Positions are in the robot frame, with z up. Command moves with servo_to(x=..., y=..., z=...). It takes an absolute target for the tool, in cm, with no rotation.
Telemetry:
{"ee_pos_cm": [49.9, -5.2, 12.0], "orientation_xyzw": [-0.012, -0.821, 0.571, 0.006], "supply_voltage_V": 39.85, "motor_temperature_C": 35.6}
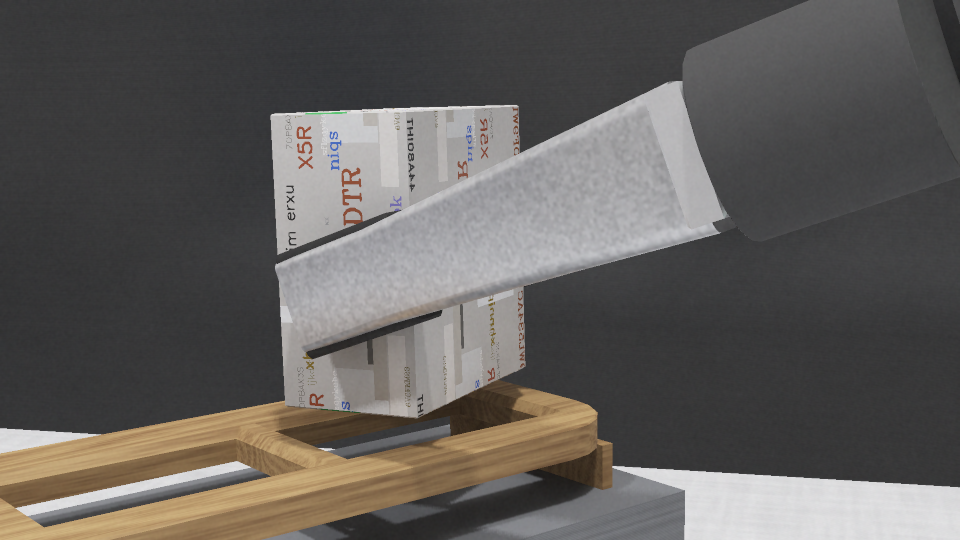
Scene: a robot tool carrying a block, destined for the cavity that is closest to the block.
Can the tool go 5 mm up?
servo_to(x=49.9, y=-5.2, z=12.5)
